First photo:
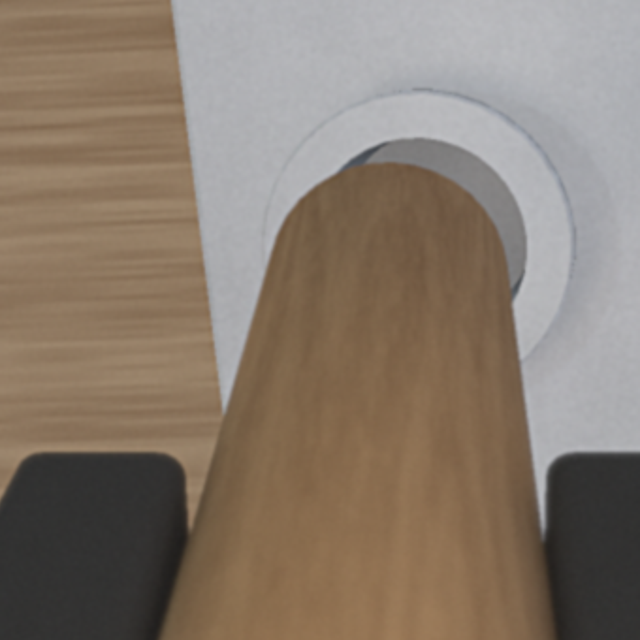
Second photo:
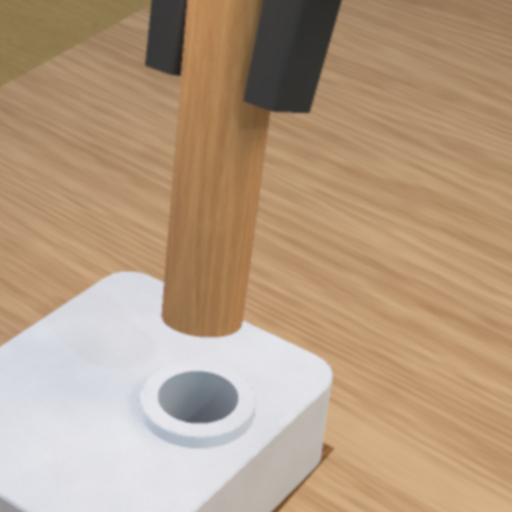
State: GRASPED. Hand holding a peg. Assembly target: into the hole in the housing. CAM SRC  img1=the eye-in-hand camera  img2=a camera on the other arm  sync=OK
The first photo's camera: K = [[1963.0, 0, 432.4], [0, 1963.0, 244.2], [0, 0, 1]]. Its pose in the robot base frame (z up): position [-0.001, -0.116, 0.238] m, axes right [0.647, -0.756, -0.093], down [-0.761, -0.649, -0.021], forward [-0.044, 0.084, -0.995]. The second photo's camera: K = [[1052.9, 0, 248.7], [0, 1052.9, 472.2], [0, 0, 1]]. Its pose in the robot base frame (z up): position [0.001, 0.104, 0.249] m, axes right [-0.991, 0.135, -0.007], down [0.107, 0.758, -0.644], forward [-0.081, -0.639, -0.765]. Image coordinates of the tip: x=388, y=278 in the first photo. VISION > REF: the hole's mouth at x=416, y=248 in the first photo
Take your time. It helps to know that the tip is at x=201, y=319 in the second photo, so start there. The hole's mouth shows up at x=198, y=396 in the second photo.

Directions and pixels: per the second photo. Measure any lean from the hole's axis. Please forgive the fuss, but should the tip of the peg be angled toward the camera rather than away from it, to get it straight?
No

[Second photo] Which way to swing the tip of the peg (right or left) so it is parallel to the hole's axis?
right

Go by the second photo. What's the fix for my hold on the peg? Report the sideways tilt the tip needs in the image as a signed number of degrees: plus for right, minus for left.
4°

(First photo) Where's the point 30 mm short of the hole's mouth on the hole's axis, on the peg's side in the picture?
x=385, y=280

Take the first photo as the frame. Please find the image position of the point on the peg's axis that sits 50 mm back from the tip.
x=371, y=508

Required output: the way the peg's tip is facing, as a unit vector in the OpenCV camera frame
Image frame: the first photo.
[0.00, -0.27, 0.96]

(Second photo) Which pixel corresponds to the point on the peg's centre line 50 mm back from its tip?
x=223, y=123

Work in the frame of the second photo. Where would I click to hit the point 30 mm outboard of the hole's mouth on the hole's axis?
x=201, y=307

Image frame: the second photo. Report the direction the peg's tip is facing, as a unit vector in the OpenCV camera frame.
[-0.12, 0.83, 0.55]

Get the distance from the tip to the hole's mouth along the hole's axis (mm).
26.2 mm

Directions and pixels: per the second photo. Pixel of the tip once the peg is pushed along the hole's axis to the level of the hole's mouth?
x=199, y=396

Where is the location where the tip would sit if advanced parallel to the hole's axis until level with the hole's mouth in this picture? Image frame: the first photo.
x=415, y=251

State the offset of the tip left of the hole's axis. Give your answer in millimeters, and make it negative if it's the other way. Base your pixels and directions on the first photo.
+0.2
